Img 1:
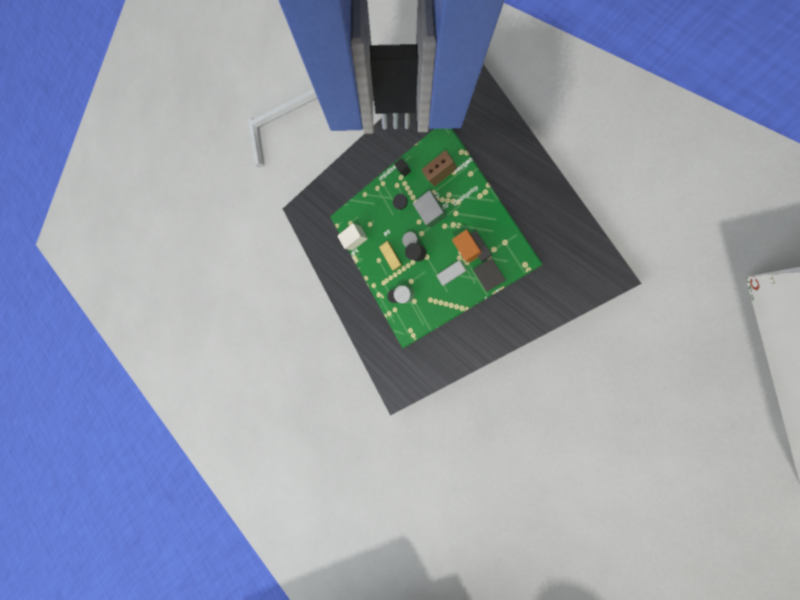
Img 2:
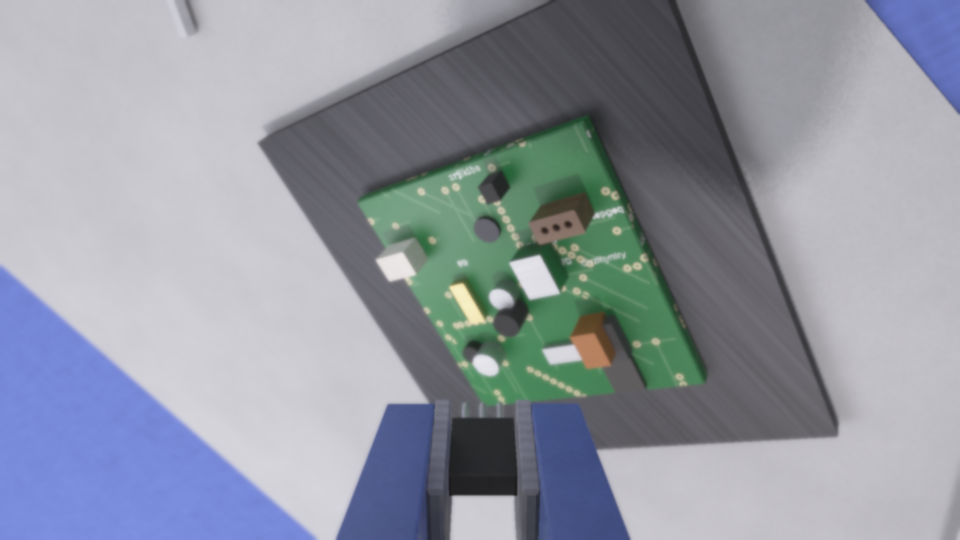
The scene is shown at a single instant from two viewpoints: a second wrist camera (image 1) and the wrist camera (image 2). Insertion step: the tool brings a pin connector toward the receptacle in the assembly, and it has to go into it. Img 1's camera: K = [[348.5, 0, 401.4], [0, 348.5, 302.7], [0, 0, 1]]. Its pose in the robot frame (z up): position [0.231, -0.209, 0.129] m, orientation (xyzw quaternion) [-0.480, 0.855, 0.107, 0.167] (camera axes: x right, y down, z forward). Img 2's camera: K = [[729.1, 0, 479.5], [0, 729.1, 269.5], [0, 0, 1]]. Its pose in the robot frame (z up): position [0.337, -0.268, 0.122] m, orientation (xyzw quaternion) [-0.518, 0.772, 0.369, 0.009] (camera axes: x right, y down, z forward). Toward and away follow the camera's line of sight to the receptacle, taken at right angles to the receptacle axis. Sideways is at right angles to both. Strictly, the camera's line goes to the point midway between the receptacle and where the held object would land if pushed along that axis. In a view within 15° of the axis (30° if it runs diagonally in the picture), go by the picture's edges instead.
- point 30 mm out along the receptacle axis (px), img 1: x=402, y=126
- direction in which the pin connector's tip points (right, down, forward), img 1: [0.00, 0.25, 0.97]
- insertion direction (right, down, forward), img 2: [0.40, -0.56, 0.73]
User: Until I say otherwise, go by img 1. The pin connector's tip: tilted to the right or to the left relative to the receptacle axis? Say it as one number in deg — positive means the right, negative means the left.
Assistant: -22
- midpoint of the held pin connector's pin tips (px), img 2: x=483, y=404
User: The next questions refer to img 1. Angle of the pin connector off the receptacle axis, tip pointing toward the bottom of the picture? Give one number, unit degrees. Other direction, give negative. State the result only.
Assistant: 16
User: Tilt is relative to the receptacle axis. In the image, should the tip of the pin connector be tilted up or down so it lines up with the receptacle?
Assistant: up
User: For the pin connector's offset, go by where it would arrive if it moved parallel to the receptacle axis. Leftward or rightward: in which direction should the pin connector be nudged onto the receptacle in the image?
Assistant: Leftward
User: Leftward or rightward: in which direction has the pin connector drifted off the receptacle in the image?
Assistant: Rightward
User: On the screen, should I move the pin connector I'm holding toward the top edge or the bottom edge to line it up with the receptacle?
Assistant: top
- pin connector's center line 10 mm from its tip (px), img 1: x=394, y=90
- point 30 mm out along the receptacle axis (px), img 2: x=494, y=327
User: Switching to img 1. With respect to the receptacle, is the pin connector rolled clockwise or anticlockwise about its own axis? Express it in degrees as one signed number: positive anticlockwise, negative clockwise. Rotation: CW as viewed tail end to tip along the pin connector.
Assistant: -27
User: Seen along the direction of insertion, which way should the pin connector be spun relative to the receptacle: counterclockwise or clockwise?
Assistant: It should be spun counterclockwise.
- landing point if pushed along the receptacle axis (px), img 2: x=567, y=254
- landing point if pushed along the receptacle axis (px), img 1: x=444, y=180
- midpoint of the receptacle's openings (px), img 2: x=556, y=227
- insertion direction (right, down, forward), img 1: [0.39, -0.02, 0.92]
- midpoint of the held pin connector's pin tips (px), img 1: x=395, y=127
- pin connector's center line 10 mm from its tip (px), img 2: x=483, y=445
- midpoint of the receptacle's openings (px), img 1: x=436, y=165
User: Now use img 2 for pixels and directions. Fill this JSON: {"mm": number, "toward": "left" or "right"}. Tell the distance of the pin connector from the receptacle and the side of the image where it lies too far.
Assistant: {"mm": 4.4, "toward": "right"}
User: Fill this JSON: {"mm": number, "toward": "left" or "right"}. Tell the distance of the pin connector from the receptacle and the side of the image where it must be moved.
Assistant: {"mm": 4.4, "toward": "left"}
